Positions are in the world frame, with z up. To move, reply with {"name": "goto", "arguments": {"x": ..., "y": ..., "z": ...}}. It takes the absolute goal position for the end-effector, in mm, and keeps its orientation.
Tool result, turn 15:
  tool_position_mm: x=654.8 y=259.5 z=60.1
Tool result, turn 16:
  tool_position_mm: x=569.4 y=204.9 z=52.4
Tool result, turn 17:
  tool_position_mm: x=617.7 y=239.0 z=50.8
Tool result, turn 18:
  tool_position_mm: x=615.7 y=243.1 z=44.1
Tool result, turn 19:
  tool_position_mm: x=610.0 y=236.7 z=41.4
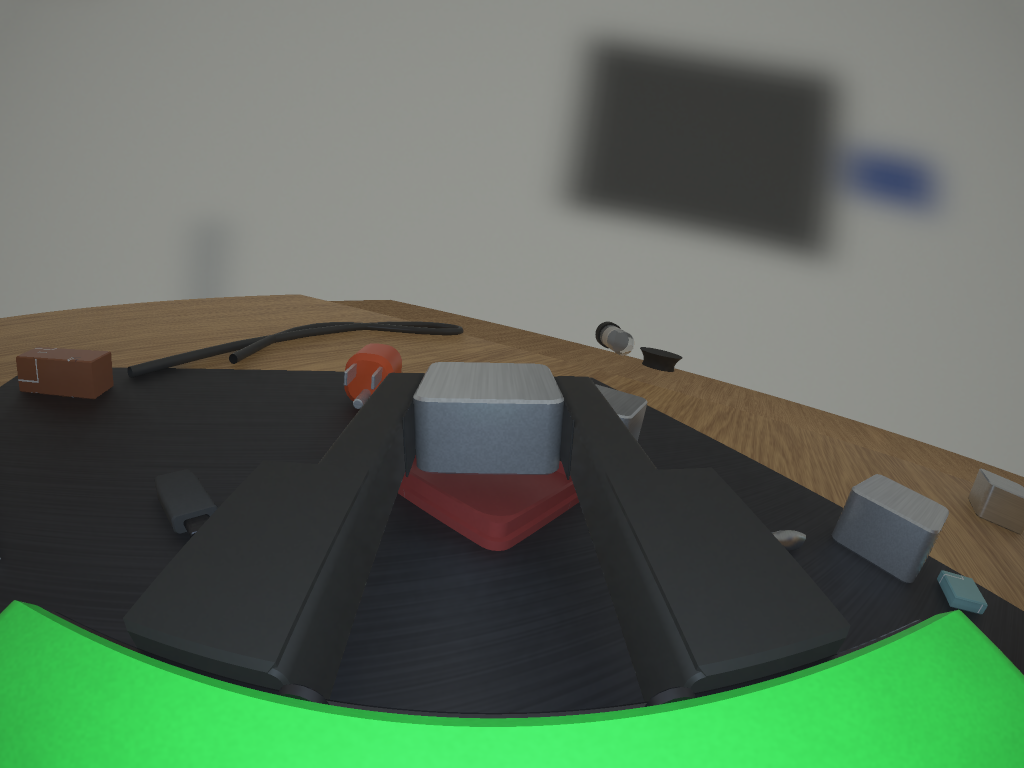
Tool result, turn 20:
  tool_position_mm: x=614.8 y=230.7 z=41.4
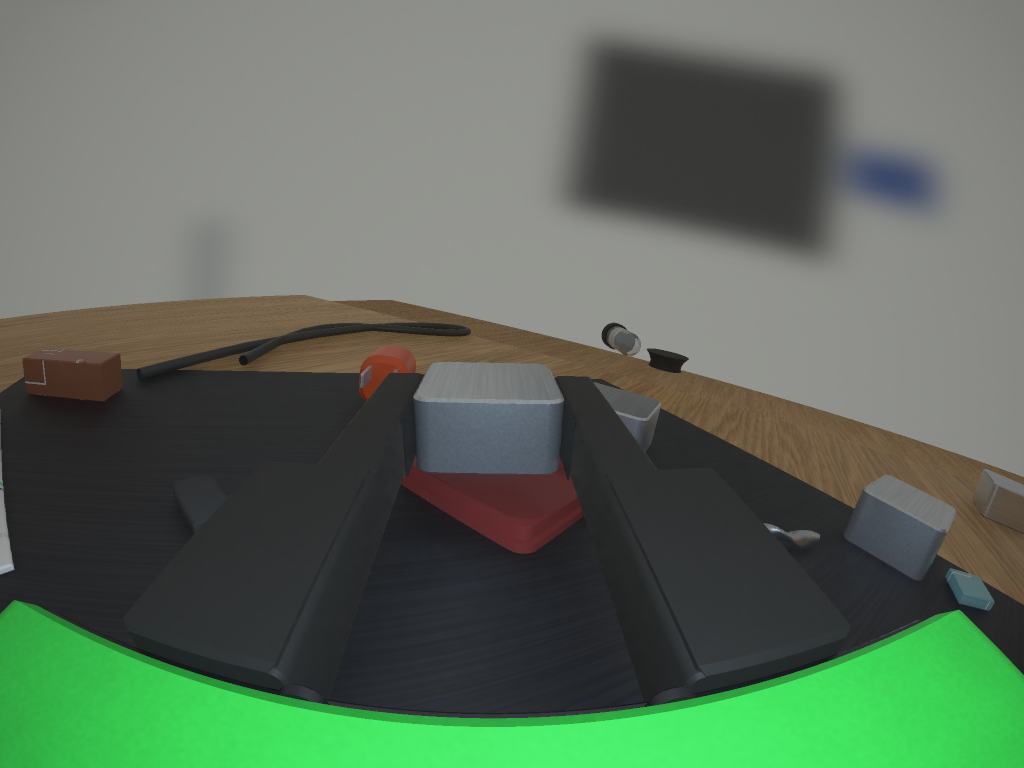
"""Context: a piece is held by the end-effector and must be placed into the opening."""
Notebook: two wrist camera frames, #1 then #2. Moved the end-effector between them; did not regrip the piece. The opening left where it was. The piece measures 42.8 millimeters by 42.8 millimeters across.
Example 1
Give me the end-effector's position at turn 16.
x=569.4 y=204.9 z=52.4
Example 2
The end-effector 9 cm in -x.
{"name": "goto", "arguments": {"x": 524.8, "y": 230.7, "z": 41.4}}
